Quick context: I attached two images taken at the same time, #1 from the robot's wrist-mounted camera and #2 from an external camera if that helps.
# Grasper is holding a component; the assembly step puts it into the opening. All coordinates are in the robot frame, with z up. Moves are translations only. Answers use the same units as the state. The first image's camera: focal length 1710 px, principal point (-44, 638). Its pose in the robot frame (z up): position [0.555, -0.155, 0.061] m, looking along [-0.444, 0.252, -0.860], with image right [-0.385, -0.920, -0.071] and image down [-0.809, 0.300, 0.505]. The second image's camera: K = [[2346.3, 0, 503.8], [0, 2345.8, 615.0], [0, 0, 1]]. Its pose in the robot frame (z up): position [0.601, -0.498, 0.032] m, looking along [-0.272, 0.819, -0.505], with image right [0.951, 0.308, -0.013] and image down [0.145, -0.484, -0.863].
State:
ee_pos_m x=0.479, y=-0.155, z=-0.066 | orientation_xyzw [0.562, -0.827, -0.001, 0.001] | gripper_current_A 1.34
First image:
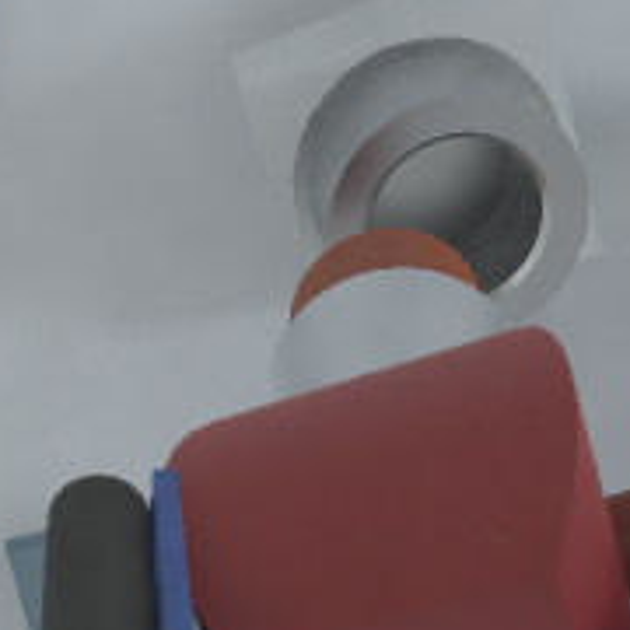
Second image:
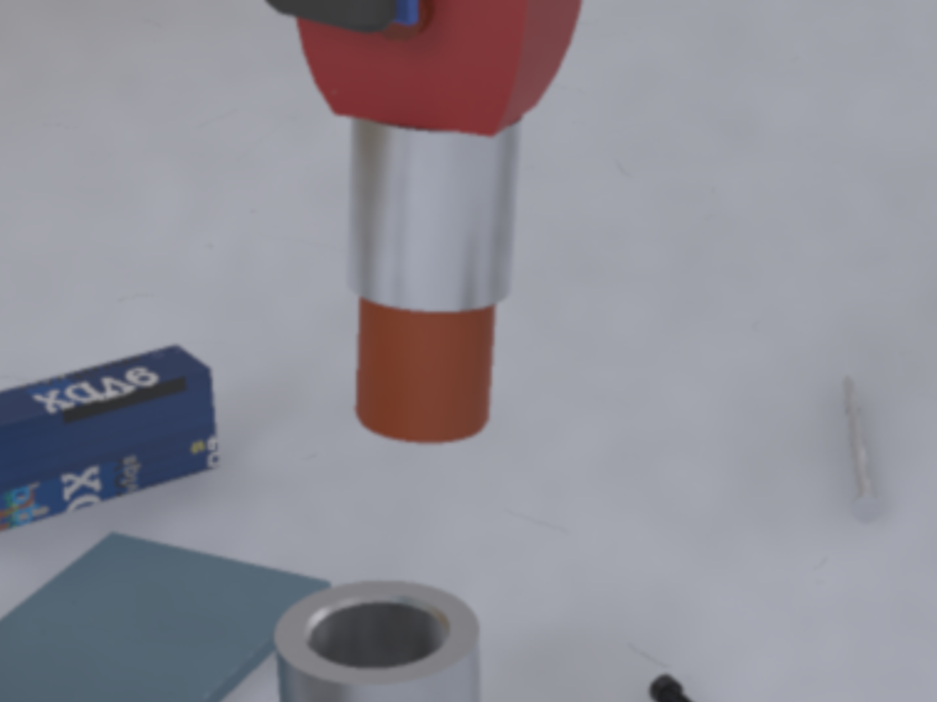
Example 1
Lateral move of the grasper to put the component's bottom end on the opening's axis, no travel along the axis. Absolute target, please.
x=0.475, y=-0.169, z=-0.066

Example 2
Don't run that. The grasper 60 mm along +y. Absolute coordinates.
x=0.479, y=-0.095, z=-0.066
